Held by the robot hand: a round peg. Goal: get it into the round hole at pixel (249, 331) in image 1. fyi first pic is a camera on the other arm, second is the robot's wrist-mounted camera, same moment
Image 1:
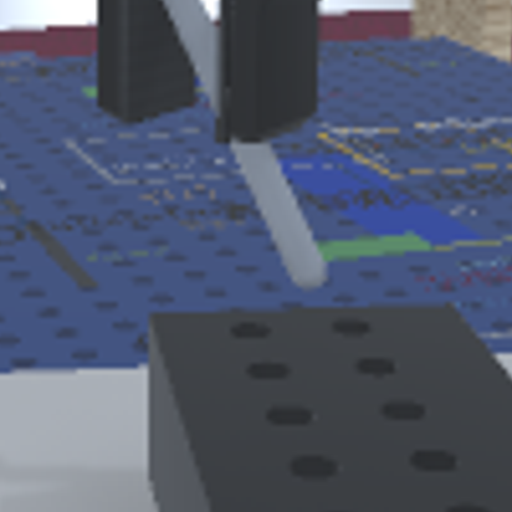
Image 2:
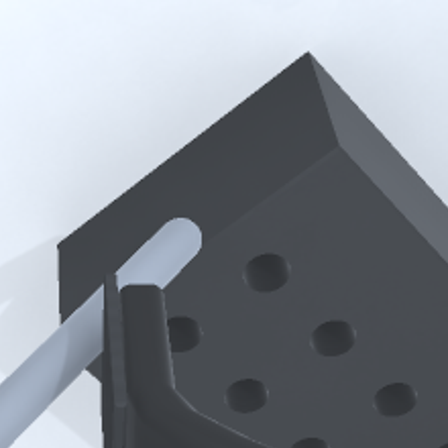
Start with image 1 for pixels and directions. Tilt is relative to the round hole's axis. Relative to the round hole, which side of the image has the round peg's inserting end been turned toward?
Right
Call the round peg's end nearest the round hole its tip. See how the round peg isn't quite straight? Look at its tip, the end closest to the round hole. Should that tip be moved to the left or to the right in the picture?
Left
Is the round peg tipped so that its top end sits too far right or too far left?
left
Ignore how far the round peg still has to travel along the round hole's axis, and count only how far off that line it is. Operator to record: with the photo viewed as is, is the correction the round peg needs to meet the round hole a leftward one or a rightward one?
Leftward
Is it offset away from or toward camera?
Away
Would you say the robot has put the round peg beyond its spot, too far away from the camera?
Yes
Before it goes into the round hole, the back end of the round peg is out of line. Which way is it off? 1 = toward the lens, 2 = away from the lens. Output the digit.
2
